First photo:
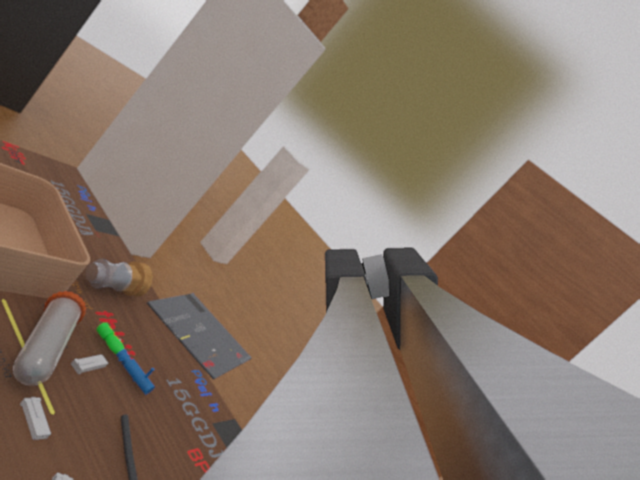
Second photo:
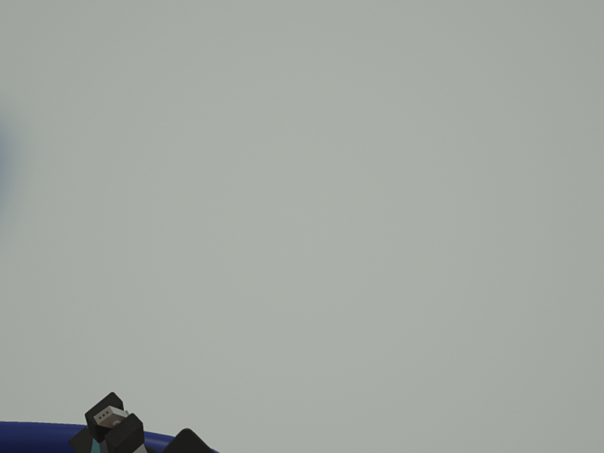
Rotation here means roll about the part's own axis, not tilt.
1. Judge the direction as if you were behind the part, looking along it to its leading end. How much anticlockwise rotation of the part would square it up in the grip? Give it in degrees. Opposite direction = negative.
-11

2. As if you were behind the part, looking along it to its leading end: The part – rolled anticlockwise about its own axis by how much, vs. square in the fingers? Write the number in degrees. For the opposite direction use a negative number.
+11

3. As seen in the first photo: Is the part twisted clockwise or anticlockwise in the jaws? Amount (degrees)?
Anticlockwise, 11°
